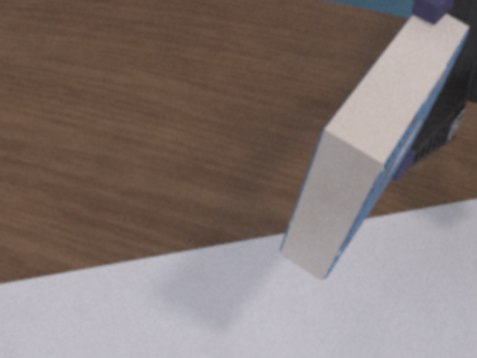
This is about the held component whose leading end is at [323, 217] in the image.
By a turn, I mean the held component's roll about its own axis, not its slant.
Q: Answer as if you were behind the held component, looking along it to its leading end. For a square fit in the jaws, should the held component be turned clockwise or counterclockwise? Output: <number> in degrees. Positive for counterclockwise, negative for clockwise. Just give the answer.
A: -9
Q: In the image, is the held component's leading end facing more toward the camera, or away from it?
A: toward
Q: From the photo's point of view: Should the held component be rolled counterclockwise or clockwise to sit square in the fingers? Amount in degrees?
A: counterclockwise, 9°
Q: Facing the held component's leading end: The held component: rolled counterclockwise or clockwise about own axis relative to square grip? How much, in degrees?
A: clockwise, 9°
